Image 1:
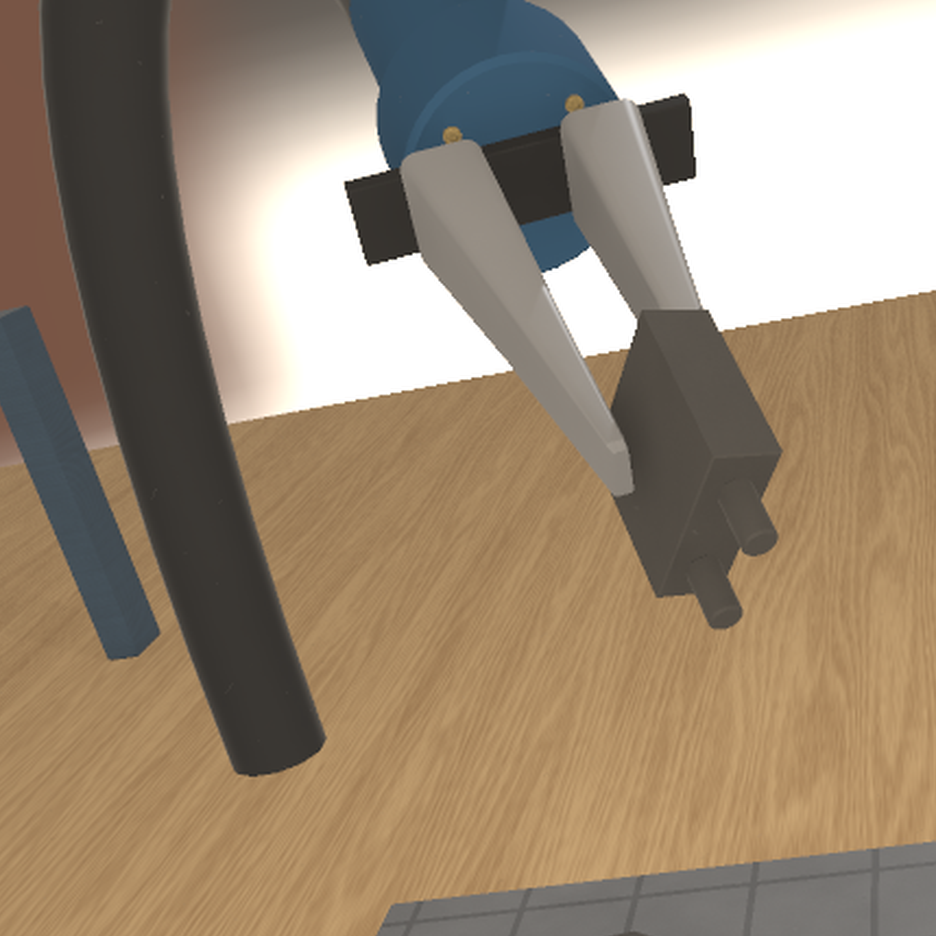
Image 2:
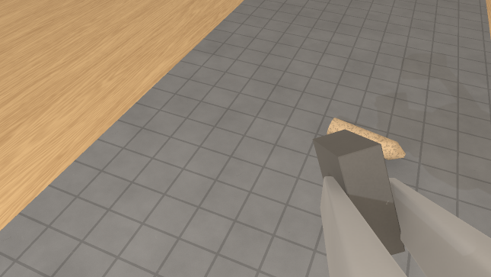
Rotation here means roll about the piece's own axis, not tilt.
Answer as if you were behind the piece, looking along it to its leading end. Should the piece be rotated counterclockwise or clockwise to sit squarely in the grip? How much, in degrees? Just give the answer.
clockwise, 19°
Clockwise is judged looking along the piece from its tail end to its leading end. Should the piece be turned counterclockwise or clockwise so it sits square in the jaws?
clockwise
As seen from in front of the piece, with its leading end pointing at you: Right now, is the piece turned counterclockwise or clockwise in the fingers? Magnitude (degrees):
clockwise, 19°
